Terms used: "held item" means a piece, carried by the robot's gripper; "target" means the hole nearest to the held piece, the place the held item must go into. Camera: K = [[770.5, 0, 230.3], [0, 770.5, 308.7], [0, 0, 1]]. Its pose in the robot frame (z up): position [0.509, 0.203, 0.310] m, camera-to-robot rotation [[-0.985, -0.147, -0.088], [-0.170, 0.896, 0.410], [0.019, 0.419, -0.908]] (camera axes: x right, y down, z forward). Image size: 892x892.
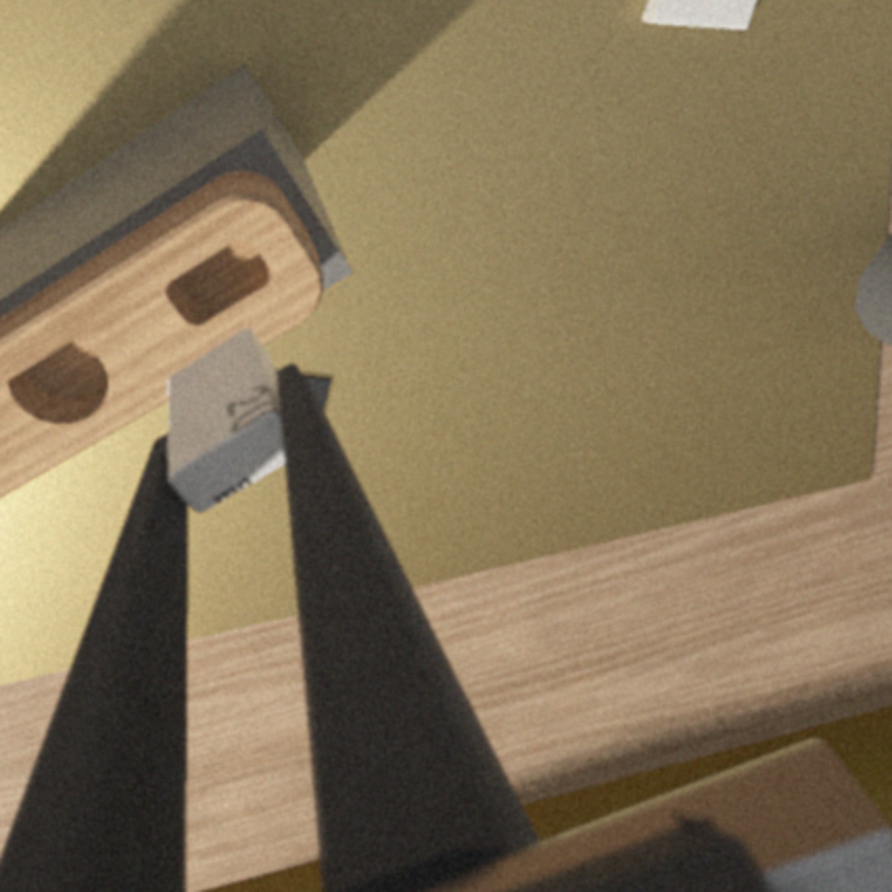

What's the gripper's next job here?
Swing the piece's rear end 4° left and 5° to the far side, pivoting on its tip. Shift the piece 4.0 mm to the near side. Then push it straight in.
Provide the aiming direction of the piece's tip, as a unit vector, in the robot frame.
[0.05, 0.10, -0.99]
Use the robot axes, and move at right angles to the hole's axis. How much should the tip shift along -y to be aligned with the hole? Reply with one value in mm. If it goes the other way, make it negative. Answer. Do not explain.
3.9
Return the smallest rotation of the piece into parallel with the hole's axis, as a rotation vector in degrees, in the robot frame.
[-6, 3, 0]
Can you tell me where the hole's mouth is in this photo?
[218, 283]
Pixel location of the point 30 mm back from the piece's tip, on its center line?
[231, 445]
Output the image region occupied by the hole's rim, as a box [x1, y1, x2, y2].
[159, 233, 277, 330]
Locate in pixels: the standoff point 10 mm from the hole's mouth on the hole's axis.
[218, 301]
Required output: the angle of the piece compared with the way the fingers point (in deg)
6°
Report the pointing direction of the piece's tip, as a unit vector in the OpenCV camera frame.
[-0.08, -0.34, 0.94]
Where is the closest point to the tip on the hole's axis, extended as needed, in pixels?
[218, 351]
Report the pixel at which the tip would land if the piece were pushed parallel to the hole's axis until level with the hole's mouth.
[218, 299]
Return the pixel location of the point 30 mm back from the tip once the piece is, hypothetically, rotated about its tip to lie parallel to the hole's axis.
[219, 459]
